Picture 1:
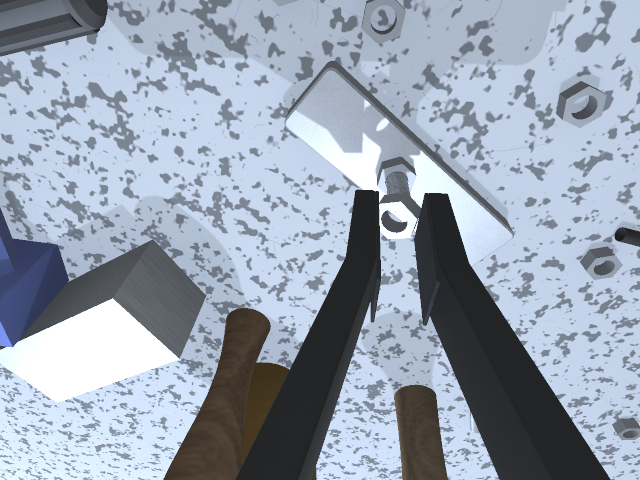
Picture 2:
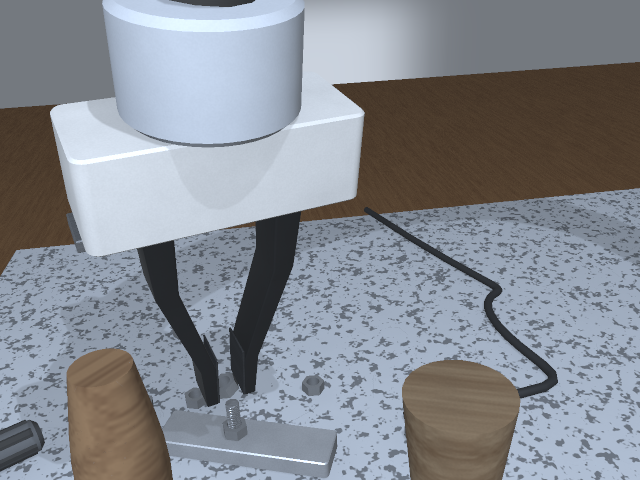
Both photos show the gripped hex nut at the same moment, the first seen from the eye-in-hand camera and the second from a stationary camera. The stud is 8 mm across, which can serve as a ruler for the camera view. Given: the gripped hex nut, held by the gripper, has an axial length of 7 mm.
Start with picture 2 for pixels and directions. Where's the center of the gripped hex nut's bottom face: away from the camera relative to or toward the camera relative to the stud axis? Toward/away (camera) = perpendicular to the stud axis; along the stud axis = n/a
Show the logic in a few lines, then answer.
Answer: Picture 2: leading end at (228,389), stud at (231,402)
Picture 1: leading end at (400,210), stud at (399,202)
Let g be the gap along the axis, d the offset away from picture 2's camera, and s the offset to the right in picture 2
s ≈ -1.3 mm
In picture 2 it looks 7.4 mm out along the axis: 0.78 g + 0.63 d = 7.4
In picture 1 it looks 2.6 mm out along the axis: 0.52 g - 0.75 d + 0.42 s = 2.6
Solving: g = 8.3 mm, d = 1.5 mm
Answer: away
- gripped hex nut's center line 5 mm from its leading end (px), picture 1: (395,218)
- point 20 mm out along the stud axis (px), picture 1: (405,236)
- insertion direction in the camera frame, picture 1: [0.08, -0.58, 0.81]
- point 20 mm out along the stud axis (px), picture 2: (228,374)
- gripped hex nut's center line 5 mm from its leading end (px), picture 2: (224,384)
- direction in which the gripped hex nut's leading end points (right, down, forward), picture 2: [0.35, 0.78, 0.52]
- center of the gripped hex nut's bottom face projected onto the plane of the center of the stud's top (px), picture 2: (229,401)
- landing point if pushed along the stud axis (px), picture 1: (398,198)
